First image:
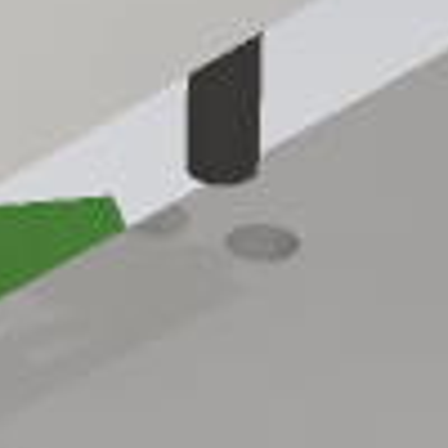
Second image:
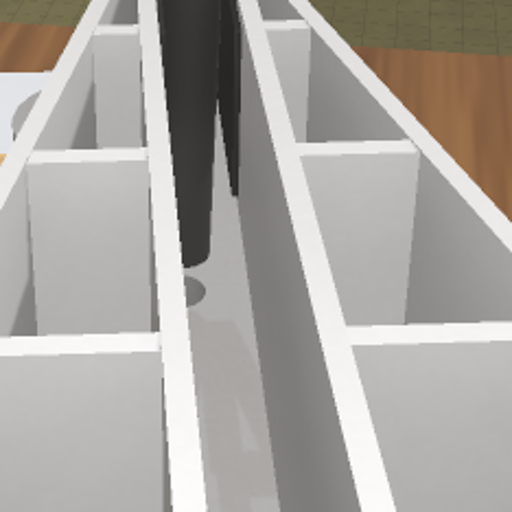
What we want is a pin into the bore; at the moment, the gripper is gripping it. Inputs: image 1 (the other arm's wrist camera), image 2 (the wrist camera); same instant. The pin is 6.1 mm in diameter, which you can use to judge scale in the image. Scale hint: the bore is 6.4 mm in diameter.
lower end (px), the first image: [221, 166]
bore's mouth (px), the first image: [261, 242]
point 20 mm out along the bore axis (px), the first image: [274, 35]
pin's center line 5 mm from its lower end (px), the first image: [223, 115]
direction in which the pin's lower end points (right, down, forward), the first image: [0.02, 0.83, 0.56]
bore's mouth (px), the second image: [178, 291]
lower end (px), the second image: [182, 250]
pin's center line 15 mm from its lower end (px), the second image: [186, 136]
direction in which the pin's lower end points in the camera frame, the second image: [-0.01, 0.87, 0.49]
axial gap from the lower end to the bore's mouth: 9.0 mm
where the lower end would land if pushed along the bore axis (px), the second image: [182, 316]
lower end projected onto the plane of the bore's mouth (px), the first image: [217, 258]
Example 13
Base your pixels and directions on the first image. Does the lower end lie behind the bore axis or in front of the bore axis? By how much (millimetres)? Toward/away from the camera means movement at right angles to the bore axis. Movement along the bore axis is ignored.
3.0 mm in front
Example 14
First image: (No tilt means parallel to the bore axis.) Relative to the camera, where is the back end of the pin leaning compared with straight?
Toward the camera
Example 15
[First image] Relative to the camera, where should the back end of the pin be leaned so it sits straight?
Away from the camera
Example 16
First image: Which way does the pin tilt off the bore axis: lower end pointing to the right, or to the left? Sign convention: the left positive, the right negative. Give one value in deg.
-1
